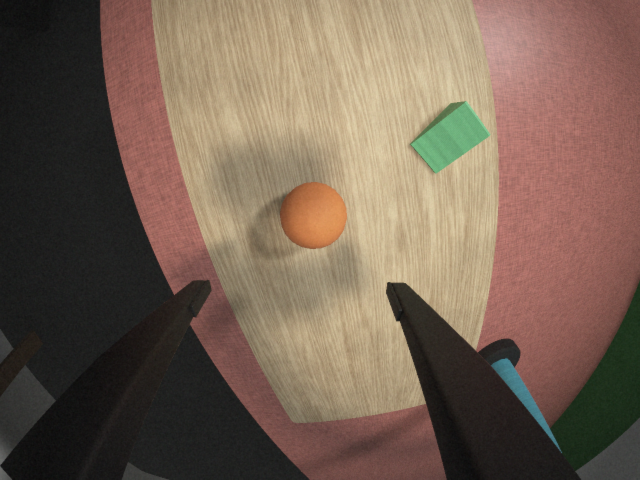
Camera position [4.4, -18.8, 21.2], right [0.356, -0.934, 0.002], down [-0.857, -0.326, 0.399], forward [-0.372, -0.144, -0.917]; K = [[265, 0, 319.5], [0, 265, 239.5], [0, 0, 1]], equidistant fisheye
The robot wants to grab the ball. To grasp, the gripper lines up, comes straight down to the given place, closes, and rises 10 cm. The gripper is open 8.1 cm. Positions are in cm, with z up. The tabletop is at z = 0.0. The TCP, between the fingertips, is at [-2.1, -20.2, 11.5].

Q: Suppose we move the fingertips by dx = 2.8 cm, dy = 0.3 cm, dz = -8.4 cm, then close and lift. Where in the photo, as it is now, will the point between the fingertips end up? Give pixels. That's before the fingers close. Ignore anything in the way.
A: [314, 186]

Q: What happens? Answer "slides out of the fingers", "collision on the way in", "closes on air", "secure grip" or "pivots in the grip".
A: slides out of the fingers

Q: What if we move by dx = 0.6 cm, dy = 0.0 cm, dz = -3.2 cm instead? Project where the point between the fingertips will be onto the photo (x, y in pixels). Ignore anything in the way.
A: [304, 246]

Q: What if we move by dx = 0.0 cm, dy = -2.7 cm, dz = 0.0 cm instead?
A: [351, 304]

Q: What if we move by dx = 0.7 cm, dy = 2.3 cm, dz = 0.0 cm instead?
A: [249, 258]

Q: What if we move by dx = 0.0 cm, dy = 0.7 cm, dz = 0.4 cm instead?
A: [280, 287]

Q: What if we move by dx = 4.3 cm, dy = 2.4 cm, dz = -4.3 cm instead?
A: [286, 162]

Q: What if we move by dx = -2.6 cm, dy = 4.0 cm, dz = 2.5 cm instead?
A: [185, 335]

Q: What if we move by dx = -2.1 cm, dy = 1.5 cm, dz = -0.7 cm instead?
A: [256, 302]

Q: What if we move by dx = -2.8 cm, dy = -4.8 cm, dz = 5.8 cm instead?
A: [381, 452]
